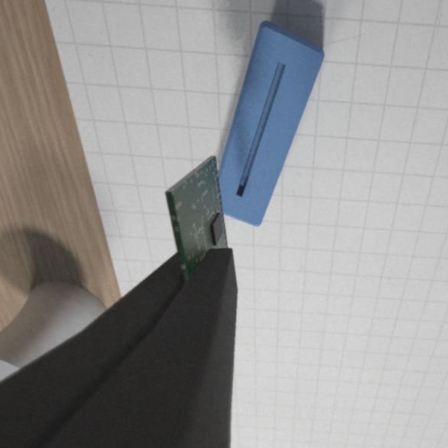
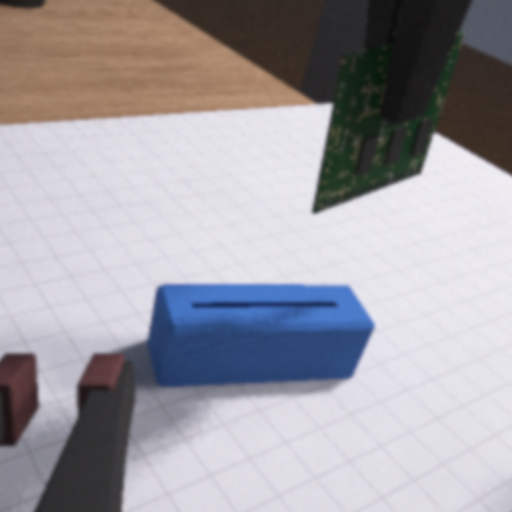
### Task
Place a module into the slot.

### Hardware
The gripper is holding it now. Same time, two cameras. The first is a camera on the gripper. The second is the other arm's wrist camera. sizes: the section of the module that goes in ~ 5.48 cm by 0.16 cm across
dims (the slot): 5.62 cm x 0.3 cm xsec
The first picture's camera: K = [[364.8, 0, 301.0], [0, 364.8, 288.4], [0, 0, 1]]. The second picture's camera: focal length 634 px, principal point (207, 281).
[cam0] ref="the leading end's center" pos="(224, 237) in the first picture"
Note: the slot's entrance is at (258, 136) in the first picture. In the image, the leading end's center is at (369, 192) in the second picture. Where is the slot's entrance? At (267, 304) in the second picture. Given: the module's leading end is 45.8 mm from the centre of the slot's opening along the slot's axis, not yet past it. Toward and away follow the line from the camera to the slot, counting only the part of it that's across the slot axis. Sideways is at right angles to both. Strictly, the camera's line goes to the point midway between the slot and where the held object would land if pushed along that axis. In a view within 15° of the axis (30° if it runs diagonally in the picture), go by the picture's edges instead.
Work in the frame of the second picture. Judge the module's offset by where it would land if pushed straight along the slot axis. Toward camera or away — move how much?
16 mm toward the camera.
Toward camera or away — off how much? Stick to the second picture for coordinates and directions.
16 mm away from the camera.
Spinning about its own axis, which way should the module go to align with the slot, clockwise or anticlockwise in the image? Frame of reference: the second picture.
It should go clockwise.
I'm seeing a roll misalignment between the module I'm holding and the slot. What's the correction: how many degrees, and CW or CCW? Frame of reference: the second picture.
24.3° CW
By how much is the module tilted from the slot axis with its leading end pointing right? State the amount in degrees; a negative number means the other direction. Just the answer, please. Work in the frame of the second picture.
5.8
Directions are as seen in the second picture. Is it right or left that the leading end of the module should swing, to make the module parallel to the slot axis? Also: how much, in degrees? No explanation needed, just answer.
left, 5.8°
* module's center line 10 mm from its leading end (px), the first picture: (219, 247)
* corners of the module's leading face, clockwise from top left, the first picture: (211, 158), (216, 157), (235, 302), (231, 302)
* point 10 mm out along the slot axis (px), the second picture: (273, 282)
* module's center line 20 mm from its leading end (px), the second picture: (384, 136)
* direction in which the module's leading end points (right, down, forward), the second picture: [-0.08, 0.80, 0.59]
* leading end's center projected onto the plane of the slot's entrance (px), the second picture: (329, 299)
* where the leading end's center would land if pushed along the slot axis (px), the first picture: (245, 193)
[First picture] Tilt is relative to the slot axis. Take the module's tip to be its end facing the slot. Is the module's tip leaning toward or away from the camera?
It's leaning away from the camera.
